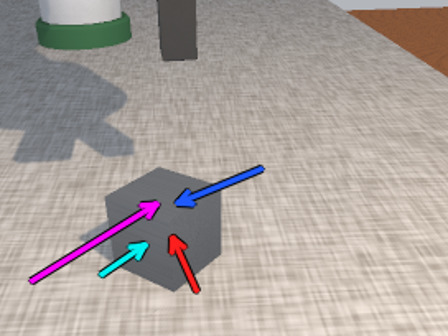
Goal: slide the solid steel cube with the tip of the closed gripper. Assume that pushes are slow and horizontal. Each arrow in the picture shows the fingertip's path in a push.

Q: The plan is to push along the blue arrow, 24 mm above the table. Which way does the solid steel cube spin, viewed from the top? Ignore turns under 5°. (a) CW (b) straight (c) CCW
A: a
